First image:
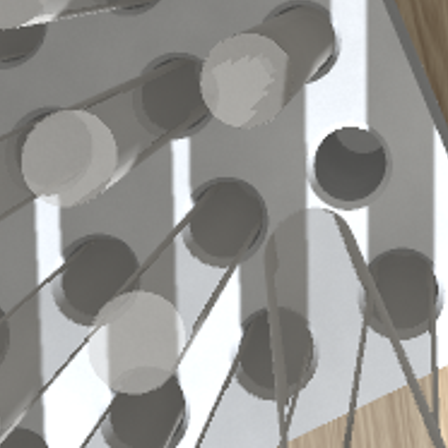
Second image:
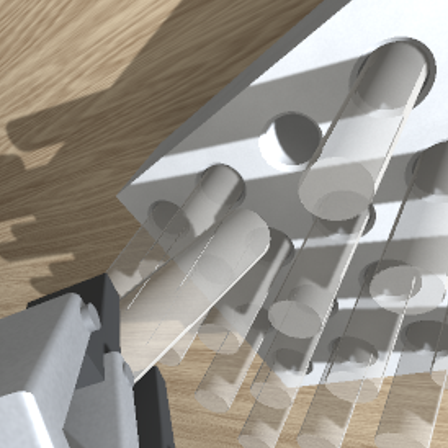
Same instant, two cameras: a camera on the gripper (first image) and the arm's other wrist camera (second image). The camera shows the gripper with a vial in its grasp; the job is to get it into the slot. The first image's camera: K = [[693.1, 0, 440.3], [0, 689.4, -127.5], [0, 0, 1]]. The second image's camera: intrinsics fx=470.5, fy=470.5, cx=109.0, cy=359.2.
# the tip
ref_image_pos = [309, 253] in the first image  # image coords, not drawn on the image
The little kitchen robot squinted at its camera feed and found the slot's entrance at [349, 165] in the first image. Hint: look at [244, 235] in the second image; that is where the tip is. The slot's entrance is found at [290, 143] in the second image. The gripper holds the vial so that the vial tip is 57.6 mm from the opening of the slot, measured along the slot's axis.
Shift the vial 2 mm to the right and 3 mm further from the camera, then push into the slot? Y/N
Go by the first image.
No. That move goes the wrong way. Swing the vial's tail end 14° to the left and 6° further from the camera, pivoting on its tip. Shift the vial 2 mm to the right and 3 mm nearer to the camera. Then guide it straight in.
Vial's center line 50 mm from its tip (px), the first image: [343, 381]
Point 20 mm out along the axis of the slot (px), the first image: [341, 187]
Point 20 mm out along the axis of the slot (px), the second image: [273, 170]
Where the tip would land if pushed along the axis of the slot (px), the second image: [296, 148]
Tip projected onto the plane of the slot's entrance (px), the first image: [339, 172]
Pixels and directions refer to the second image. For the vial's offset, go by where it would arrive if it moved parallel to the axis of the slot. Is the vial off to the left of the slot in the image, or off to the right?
It's off to the right.
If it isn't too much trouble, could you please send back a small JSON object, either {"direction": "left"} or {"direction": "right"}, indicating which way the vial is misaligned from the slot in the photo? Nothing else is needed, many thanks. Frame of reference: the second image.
{"direction": "right"}
